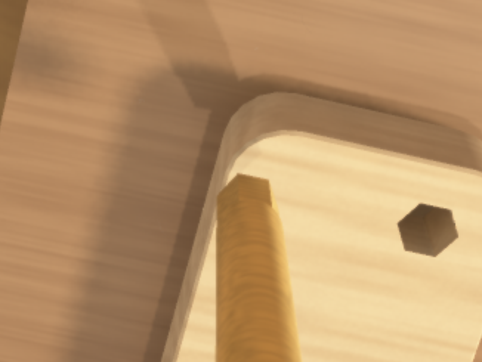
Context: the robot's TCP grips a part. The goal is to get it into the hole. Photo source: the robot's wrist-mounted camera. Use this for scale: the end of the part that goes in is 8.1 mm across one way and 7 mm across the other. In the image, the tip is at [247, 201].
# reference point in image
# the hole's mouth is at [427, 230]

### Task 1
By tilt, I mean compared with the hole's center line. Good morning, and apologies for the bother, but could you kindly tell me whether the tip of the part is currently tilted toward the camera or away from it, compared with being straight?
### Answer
Away

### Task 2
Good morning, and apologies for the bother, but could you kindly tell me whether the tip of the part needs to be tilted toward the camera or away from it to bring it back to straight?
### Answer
Toward

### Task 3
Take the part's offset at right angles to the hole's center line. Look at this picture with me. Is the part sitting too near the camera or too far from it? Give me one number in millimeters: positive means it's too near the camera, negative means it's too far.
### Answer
+14.7 mm

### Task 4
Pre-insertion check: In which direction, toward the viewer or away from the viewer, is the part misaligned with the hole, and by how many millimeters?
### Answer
Toward the viewer, 14.7 mm

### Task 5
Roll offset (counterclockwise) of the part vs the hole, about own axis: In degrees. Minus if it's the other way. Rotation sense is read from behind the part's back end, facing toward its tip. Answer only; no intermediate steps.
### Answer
2

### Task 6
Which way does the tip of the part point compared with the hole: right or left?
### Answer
Left
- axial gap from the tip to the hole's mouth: 0.0088 m
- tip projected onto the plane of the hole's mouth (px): [245, 165]
